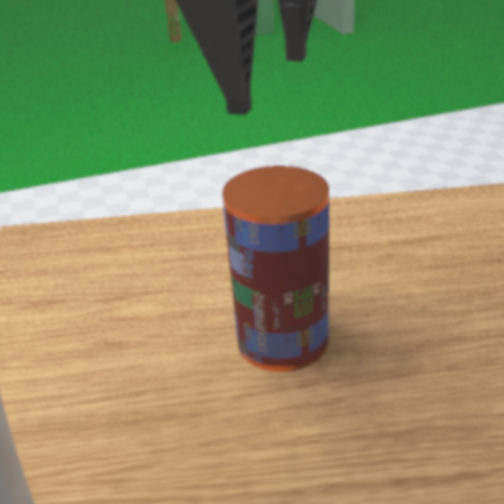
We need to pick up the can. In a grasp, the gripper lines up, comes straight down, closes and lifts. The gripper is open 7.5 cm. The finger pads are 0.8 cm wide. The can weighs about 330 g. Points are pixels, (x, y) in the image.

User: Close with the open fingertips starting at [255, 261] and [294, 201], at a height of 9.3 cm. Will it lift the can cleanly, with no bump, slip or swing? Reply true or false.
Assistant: true
